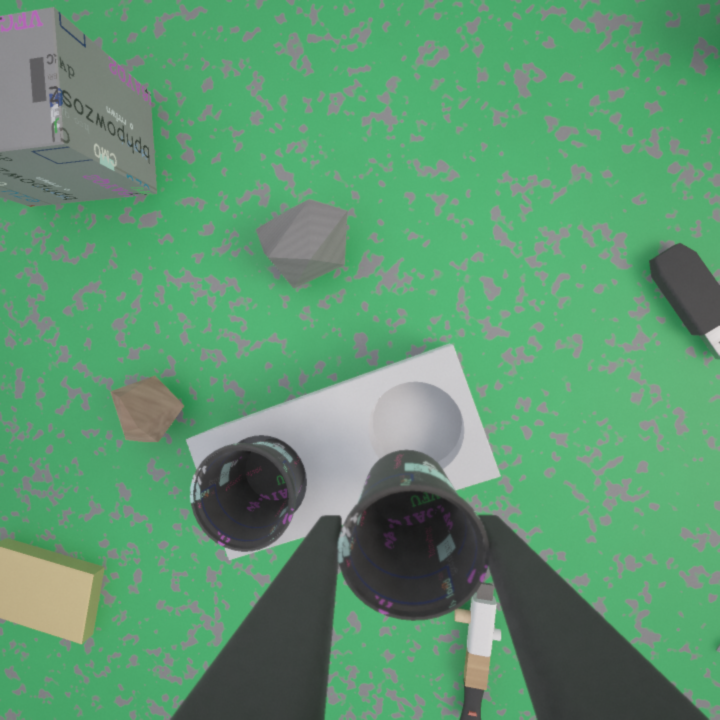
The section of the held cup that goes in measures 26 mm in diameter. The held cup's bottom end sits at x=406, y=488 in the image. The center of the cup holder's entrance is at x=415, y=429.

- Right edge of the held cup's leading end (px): x=448, y=488
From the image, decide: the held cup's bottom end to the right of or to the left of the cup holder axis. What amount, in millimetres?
2 mm left
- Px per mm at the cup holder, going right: 2.8
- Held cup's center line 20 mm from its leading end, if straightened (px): x=403, y=511
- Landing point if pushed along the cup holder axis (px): x=409, y=468
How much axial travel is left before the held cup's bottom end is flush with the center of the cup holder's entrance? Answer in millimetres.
Unclear when looking along the axis: probably 18 to 37 mm. A side view would help.
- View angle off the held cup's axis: 26 degrees
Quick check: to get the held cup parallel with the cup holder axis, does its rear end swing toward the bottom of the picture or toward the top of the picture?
Up
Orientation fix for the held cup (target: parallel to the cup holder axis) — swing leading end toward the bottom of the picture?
Yes
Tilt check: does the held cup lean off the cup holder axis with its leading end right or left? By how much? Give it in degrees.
5 degrees left
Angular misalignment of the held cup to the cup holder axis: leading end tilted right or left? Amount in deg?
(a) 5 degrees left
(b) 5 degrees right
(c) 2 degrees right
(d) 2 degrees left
a
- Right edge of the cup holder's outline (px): x=464, y=430
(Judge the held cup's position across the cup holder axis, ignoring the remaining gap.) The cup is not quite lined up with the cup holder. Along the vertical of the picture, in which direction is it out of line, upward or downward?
Downward
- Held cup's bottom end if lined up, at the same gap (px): x=413, y=443
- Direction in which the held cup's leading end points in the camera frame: [0.05, -0.20, 0.98]
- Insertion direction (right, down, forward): [0.14, -0.04, 0.99]
